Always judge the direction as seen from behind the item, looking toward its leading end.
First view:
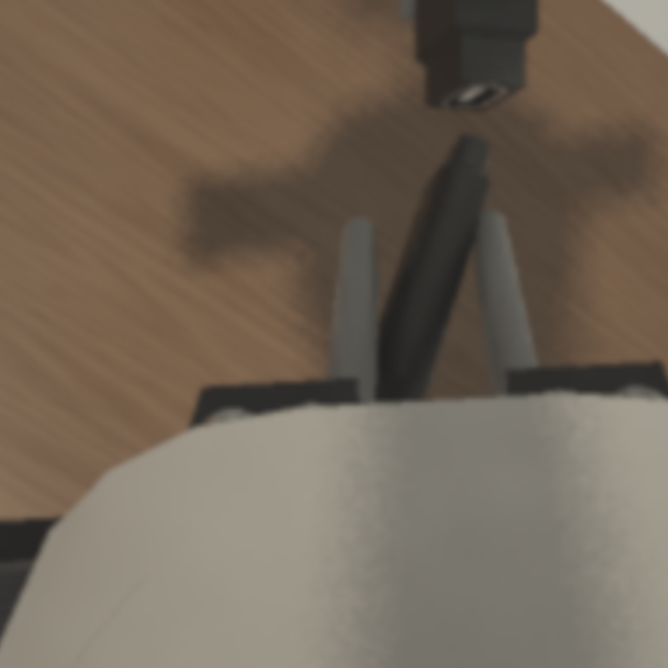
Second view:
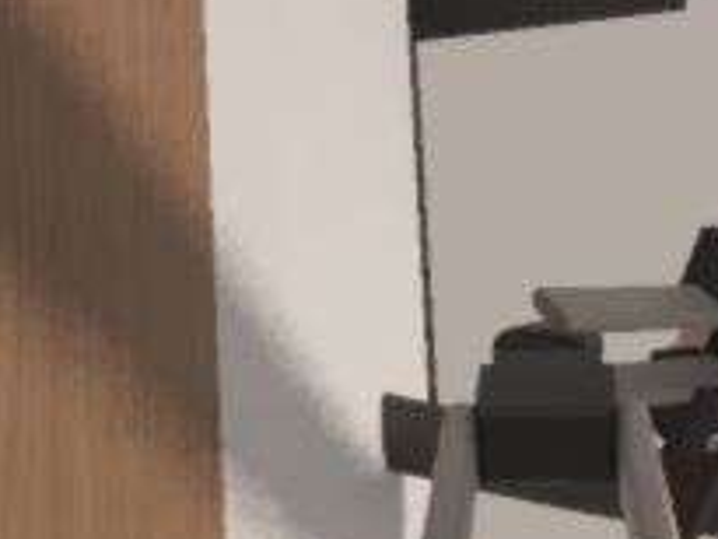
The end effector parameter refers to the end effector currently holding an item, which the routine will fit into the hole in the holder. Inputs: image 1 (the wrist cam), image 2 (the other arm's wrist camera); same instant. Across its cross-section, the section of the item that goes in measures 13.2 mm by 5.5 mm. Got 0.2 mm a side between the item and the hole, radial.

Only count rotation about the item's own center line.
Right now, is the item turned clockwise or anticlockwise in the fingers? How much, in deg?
clockwise, 14°
